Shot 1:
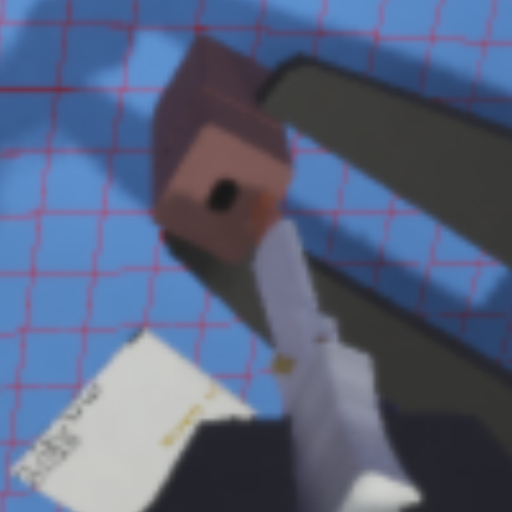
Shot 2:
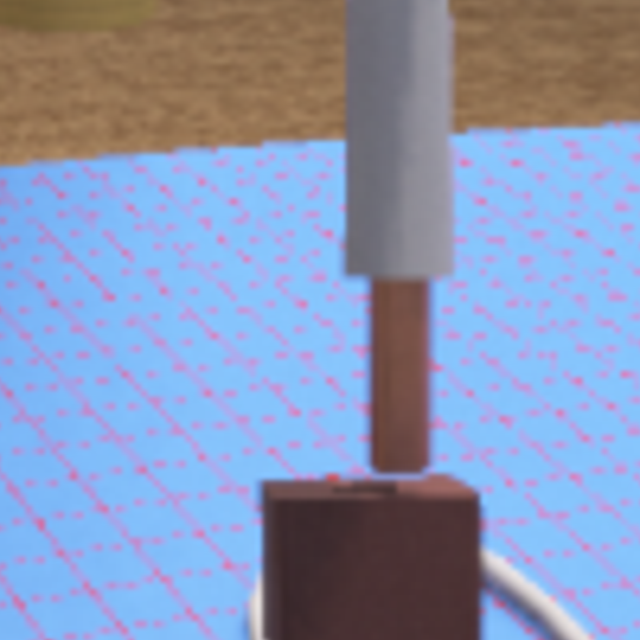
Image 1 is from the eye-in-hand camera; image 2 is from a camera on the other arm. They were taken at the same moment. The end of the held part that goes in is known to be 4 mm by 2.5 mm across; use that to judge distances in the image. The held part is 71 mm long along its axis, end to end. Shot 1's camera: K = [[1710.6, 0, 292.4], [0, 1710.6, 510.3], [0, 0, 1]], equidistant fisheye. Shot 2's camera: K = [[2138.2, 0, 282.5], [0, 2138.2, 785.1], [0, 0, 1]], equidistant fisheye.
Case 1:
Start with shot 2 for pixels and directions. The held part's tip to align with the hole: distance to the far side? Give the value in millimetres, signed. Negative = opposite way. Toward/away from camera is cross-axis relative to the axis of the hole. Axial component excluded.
4
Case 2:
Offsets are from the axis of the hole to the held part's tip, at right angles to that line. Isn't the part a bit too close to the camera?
Yes
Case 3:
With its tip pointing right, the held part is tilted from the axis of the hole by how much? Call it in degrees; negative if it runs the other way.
-1
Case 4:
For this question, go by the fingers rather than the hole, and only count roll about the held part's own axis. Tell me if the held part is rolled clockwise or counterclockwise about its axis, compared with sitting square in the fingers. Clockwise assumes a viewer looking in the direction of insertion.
Clockwise
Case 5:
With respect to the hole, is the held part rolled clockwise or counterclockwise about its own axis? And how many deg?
Hard to tell from this view: probably between 12° clockwise and 23° counterclockwise. A closer look or another angle would help.
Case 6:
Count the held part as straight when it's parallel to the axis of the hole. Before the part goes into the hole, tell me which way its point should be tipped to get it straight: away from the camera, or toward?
Toward
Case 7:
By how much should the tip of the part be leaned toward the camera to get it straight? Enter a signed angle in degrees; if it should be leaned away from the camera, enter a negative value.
3°
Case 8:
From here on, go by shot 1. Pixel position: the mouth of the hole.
(222, 195)
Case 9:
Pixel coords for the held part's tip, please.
(263, 206)
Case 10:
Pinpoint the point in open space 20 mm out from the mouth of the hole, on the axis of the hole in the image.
(229, 262)
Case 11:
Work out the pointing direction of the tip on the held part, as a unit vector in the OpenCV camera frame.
[-0.12, -0.52, 0.85]
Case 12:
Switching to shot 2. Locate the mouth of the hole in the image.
(367, 487)
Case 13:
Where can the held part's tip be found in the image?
(399, 470)
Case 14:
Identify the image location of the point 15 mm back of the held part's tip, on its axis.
(399, 236)
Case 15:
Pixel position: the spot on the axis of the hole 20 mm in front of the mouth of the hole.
(361, 184)
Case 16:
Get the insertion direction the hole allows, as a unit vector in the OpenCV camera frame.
[0.02, 0.97, 0.25]
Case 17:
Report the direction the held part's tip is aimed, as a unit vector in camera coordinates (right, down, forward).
[0.01, 0.95, 0.30]
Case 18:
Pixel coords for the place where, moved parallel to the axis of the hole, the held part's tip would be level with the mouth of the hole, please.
(400, 493)
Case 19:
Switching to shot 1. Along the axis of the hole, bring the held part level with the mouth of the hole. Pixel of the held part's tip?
(262, 202)
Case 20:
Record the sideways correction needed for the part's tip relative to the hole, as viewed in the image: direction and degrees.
Right, 2°
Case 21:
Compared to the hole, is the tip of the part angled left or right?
Left.
